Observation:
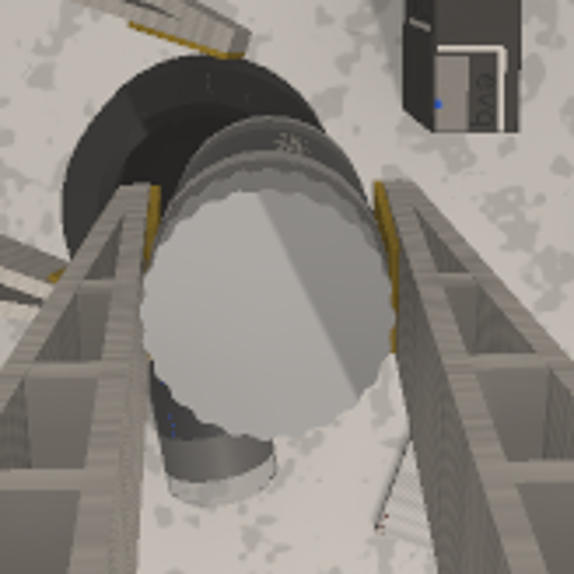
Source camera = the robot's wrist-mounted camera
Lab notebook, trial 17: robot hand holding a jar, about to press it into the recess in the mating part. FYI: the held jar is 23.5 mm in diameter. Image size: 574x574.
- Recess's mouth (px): (204, 209)
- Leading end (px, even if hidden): (270, 206)
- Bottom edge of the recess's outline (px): (204, 301)
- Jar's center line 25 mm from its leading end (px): (269, 247)
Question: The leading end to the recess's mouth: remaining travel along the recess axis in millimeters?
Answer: Can't tell exactly from nearly end-on: probably 0 to 16 mm. A look from the side would settle it.
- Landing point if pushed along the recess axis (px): (269, 197)
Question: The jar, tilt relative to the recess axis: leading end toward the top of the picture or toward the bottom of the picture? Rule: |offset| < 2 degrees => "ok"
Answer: ok
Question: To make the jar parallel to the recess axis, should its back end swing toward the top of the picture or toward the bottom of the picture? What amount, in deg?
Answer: 1 degree down
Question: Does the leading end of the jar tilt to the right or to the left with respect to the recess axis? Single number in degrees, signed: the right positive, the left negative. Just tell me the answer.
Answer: 2
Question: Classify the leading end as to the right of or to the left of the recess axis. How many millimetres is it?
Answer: 8.6 mm right
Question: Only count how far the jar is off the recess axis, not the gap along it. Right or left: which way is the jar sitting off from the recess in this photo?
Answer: right
